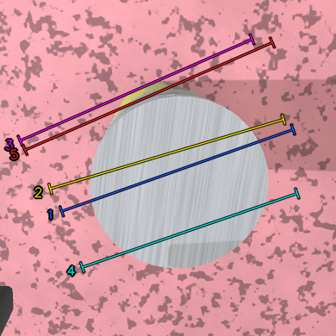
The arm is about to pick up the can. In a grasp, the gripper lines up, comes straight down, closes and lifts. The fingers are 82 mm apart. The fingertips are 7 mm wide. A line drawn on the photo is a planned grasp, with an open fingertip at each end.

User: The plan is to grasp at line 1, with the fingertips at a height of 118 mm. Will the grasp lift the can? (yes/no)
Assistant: yes
